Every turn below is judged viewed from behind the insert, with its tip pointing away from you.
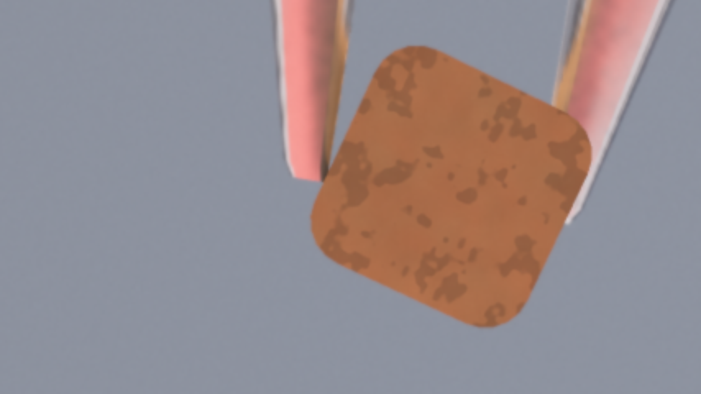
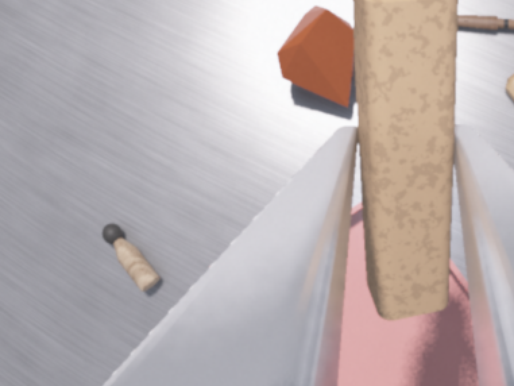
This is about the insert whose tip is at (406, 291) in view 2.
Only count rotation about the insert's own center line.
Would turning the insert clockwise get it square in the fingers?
yes
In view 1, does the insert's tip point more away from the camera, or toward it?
toward
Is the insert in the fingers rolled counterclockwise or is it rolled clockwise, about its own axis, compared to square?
counterclockwise
